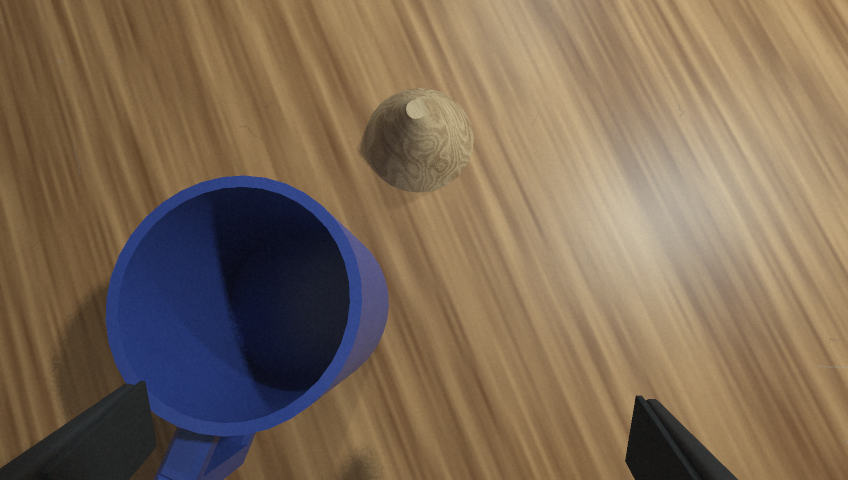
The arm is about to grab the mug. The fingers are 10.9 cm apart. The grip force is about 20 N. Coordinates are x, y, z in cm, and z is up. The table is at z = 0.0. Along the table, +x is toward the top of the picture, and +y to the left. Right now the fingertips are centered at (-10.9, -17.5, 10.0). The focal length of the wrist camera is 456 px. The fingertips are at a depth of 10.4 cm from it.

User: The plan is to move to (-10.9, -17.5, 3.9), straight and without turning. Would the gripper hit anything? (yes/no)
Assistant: yes

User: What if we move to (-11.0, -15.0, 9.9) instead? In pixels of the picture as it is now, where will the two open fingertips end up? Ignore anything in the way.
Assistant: (50, 416) and (517, 431)

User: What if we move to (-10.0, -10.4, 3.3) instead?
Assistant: (78, 349) and (363, 357)

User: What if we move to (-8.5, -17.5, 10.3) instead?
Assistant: (153, 309) and (628, 320)

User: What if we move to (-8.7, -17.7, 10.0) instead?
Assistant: (169, 318) and (632, 330)

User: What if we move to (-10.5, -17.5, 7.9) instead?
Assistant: (199, 383) and (596, 394)

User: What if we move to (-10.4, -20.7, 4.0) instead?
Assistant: (342, 364) and (649, 373)
